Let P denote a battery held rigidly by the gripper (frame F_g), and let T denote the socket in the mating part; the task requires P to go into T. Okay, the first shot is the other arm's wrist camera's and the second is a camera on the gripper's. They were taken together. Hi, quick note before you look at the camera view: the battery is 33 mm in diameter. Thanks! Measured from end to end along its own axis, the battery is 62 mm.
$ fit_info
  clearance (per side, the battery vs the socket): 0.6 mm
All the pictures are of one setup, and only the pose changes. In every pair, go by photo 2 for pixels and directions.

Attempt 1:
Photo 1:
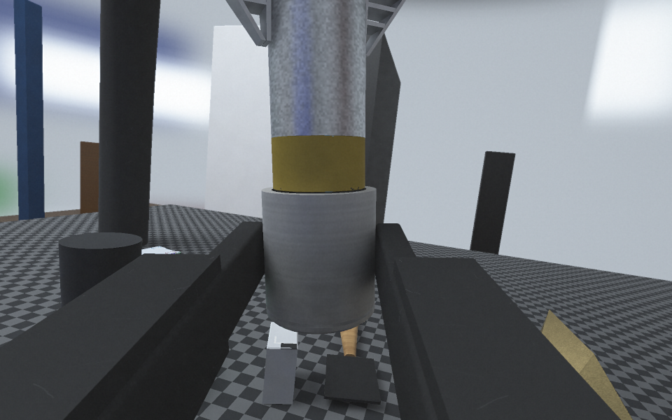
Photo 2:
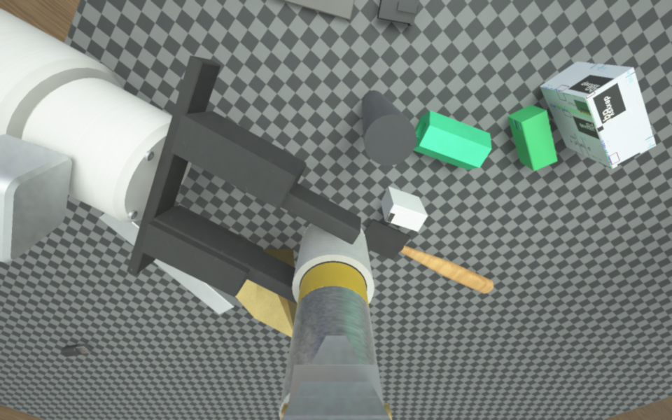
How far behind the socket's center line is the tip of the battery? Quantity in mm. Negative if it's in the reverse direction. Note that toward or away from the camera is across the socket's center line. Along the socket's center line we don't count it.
0.0
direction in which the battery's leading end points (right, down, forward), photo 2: [0.00, -0.41, 0.91]

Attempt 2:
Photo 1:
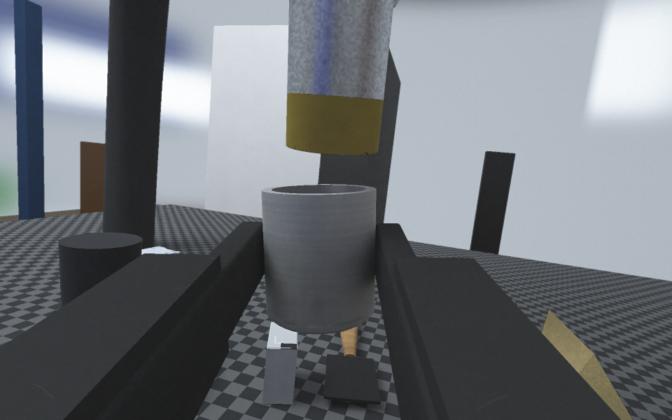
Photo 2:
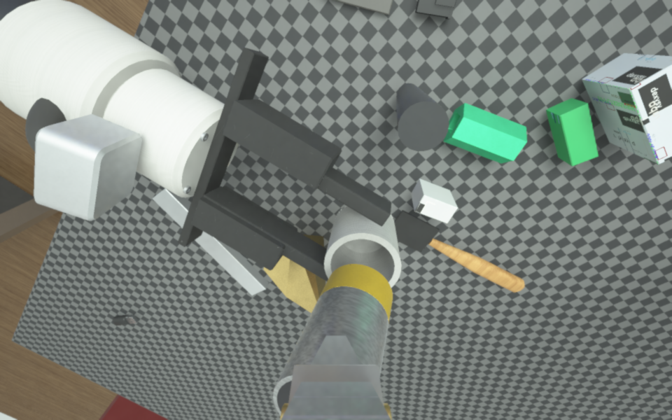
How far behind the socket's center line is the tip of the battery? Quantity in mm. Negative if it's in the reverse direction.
4.8
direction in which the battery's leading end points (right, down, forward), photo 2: [0.27, -0.39, 0.88]

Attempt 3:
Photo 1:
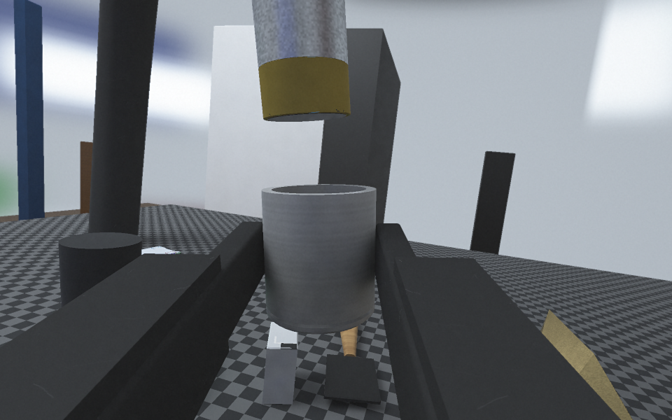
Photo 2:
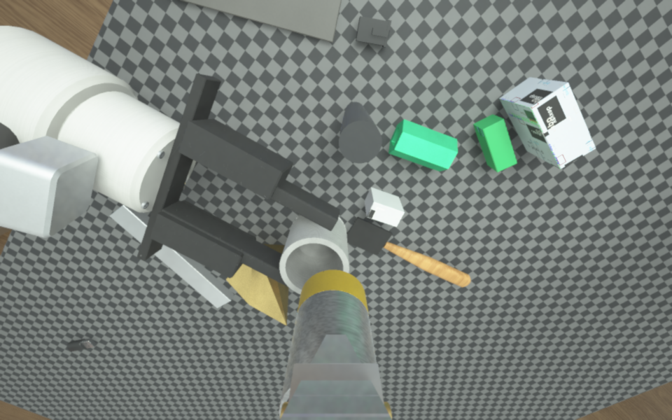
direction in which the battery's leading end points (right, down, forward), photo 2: [0.00, -0.32, 0.95]

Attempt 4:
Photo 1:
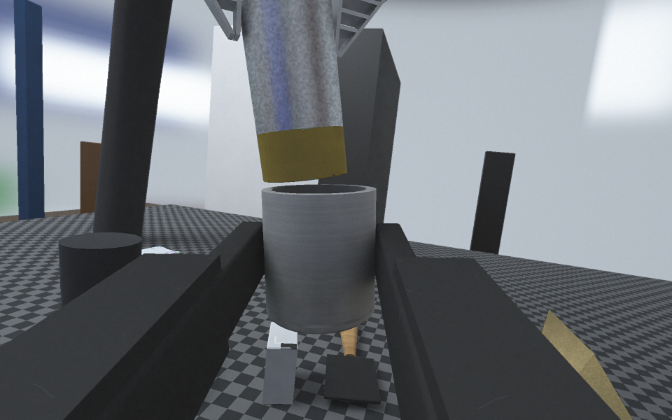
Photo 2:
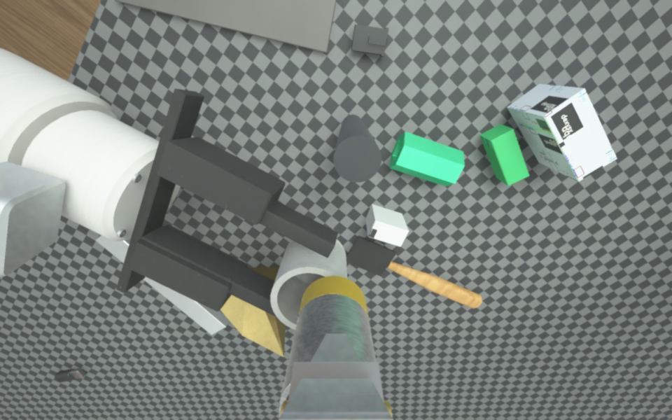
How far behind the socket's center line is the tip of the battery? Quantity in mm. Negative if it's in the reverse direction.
-1.5
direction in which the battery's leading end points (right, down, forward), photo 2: [0.00, -0.24, 0.97]
